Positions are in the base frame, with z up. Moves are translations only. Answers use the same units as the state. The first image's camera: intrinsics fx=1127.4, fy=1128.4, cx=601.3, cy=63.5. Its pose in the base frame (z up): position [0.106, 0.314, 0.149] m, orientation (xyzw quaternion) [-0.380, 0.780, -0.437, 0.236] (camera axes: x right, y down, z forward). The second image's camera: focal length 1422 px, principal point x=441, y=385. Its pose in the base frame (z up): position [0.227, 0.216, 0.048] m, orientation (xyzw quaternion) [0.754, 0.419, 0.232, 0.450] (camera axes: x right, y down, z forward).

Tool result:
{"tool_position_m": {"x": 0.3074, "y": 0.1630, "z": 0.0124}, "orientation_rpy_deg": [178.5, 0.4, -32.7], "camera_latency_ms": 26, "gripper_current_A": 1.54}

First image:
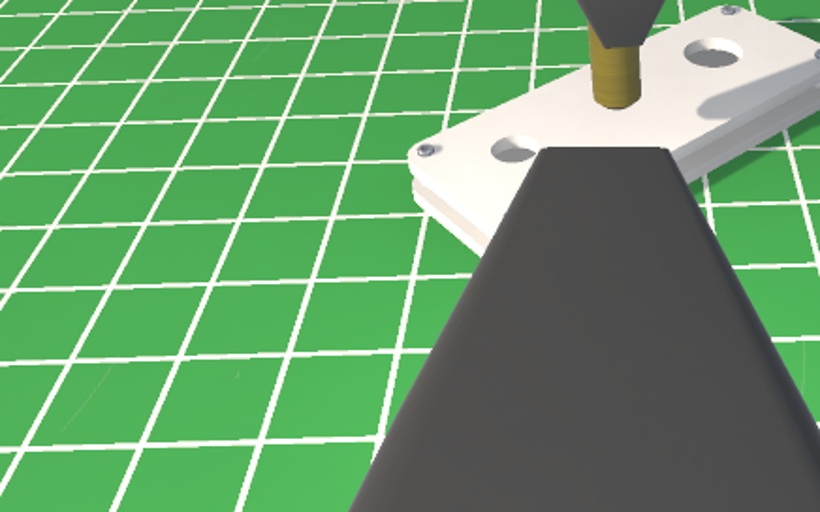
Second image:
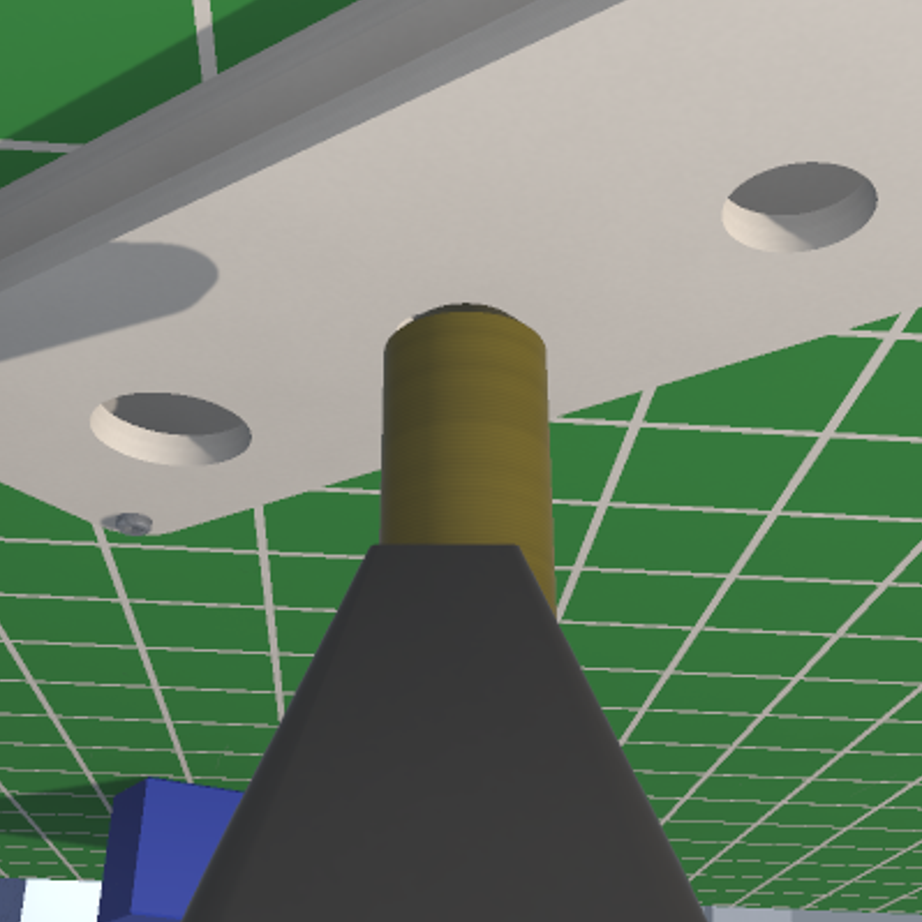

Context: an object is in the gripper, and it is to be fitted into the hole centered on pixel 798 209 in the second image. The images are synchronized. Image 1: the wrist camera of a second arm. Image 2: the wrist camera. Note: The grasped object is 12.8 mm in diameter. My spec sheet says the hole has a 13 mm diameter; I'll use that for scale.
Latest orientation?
[178.5, 0.4, -32.7]
